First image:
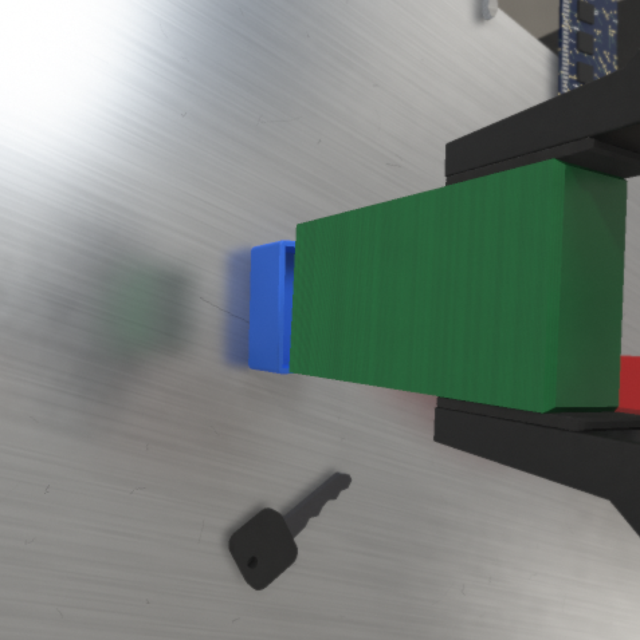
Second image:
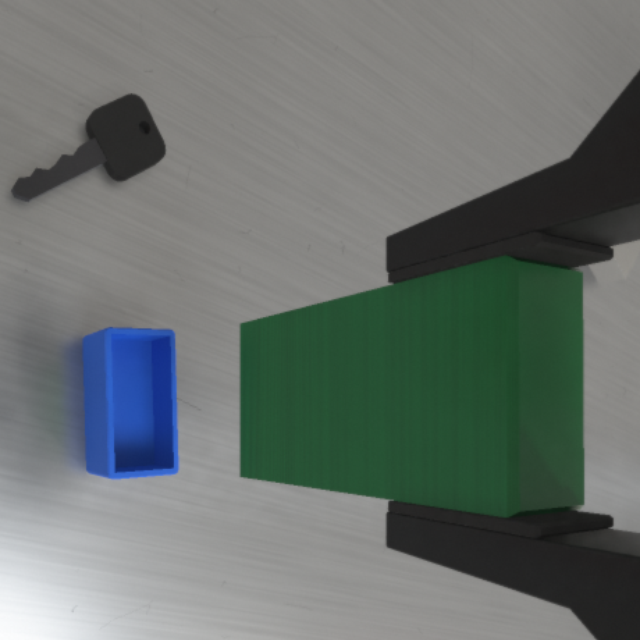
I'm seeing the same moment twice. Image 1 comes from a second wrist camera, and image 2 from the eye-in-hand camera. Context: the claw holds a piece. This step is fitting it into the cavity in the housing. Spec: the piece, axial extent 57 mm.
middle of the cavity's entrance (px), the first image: [308, 307]
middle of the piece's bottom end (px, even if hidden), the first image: [318, 300]
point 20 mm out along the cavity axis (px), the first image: [358, 306]
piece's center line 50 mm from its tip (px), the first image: [541, 291]
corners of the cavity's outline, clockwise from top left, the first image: [285, 245], [333, 250], [330, 367], [282, 368]
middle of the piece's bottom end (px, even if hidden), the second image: [266, 400]
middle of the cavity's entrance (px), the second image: [143, 402]
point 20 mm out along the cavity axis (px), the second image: [184, 400]
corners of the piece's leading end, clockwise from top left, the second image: [240, 328], [290, 332], [290, 470], [240, 472]
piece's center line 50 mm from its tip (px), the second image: [499, 389]
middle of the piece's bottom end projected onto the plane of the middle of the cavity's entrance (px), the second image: [201, 403]
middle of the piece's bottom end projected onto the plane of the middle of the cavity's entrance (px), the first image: [256, 303]
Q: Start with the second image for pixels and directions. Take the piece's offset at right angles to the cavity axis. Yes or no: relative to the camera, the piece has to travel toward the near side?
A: Yes
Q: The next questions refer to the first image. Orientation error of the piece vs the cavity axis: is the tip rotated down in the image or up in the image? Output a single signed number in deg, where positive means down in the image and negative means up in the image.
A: 0
